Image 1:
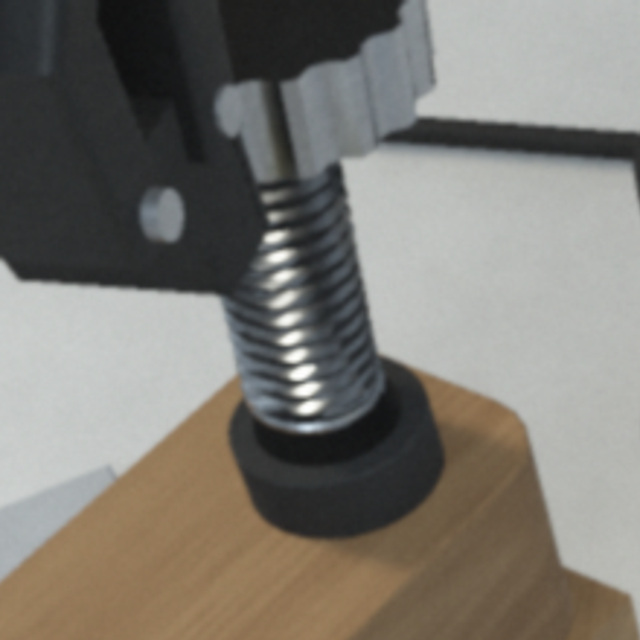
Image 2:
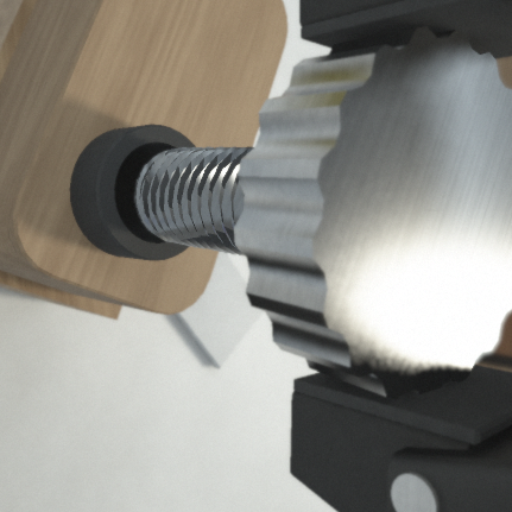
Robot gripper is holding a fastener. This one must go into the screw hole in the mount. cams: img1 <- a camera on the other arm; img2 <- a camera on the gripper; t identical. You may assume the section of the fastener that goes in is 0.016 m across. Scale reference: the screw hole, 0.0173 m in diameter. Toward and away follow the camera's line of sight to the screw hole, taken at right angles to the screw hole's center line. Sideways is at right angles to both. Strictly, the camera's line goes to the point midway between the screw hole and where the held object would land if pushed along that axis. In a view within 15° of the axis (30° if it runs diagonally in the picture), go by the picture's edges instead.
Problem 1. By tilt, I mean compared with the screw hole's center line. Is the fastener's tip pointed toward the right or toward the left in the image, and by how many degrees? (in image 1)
Toward the left, 5°
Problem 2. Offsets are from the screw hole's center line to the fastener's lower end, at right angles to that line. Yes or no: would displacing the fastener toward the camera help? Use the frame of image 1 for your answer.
Yes
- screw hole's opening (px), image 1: (328, 415)
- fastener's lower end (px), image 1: (315, 391)
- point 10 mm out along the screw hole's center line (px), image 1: (305, 350)
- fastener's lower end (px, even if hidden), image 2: (175, 195)
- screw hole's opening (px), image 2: (159, 192)
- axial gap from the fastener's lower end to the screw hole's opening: 3.3 mm
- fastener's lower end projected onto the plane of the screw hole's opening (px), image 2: (163, 195)
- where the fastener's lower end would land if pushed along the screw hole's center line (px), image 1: (322, 412)
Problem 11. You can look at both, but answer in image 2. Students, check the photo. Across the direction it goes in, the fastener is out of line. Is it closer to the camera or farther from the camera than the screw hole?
Farther
